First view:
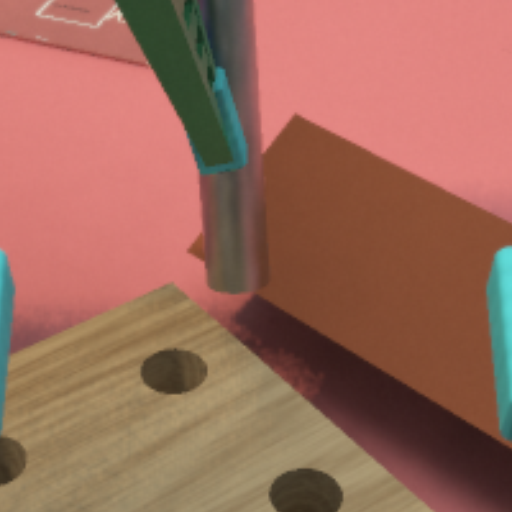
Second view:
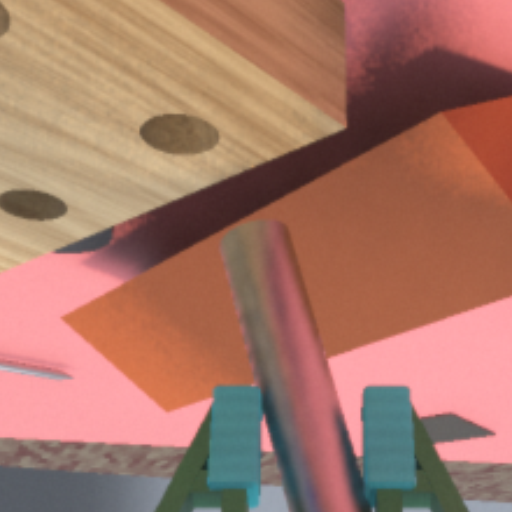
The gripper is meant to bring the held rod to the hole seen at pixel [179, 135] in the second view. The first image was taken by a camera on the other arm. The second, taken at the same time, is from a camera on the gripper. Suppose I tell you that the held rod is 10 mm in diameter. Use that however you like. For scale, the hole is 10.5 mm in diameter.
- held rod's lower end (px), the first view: (238, 280)
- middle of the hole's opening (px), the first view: (174, 371)
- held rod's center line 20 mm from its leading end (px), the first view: (230, 160)
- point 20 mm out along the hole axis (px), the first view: (172, 270)
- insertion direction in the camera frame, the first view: [-0.02, 0.80, 0.60]
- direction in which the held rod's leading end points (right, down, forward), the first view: [0.06, 0.93, 0.37]
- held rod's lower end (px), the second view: (254, 239)
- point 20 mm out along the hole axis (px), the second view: (173, 274)
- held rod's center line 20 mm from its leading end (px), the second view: (290, 368)
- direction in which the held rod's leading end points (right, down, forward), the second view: [-0.26, -0.90, 0.36]
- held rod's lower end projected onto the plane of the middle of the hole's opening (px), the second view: (255, 170)
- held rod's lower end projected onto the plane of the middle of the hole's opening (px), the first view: (237, 332)
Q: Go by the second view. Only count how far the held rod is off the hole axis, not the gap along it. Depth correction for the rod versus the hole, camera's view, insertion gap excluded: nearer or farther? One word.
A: nearer
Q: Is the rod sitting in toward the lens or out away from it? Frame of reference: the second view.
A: out
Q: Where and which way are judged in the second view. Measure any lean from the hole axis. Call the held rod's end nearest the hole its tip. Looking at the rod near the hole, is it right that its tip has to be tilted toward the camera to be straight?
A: Yes
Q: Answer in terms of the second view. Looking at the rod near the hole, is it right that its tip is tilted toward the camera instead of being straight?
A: No
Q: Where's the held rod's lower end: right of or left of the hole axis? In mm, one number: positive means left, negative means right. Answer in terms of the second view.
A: -11
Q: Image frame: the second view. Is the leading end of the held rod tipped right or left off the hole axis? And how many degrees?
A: 14 degrees left
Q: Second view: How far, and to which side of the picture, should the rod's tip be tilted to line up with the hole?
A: 14° to the right
